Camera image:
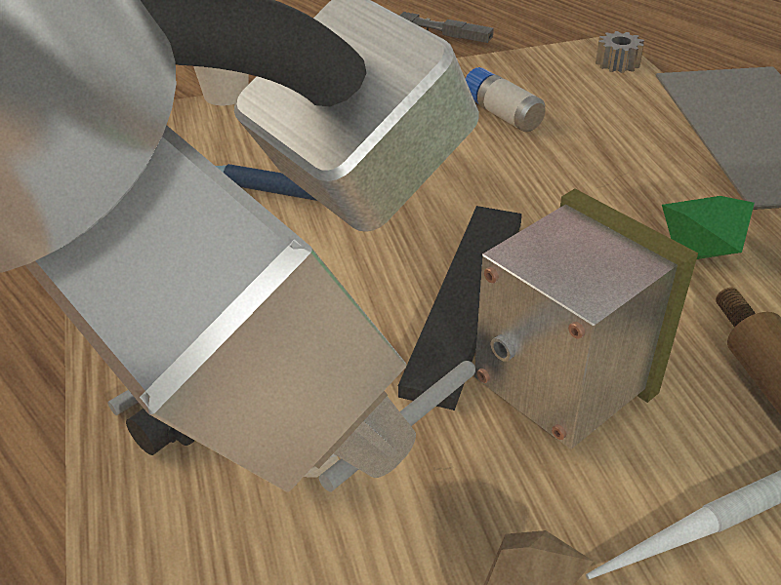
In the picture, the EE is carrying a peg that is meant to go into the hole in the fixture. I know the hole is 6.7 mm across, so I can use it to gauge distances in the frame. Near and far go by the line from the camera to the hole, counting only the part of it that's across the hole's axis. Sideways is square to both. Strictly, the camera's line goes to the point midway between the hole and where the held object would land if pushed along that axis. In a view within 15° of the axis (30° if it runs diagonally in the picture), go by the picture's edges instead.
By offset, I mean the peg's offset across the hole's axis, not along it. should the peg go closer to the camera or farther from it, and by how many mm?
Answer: closer to the camera, 12 mm
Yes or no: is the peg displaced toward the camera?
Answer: No
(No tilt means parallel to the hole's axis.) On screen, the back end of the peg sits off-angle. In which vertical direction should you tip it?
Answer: Up
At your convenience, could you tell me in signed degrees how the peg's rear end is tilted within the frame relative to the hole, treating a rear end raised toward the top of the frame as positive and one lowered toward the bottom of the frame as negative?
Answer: -3°
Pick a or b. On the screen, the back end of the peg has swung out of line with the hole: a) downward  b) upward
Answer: a
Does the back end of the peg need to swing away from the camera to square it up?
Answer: Yes
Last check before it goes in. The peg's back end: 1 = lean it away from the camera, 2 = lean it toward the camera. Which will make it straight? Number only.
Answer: 1
